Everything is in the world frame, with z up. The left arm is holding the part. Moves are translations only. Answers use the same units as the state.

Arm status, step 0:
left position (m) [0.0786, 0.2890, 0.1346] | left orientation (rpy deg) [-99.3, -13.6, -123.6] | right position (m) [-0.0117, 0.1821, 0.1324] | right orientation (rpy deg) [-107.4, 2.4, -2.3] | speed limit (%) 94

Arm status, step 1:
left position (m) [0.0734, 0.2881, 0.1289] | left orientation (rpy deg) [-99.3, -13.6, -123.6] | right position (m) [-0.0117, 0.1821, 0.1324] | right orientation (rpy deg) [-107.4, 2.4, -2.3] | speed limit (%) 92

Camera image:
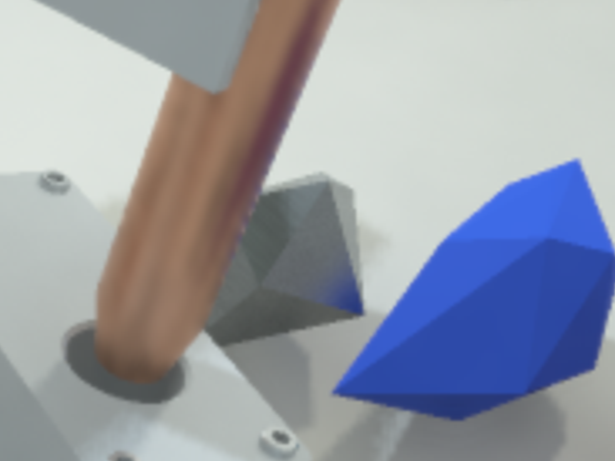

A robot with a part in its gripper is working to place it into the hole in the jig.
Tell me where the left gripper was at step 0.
[0.0786, 0.2890, 0.1346]
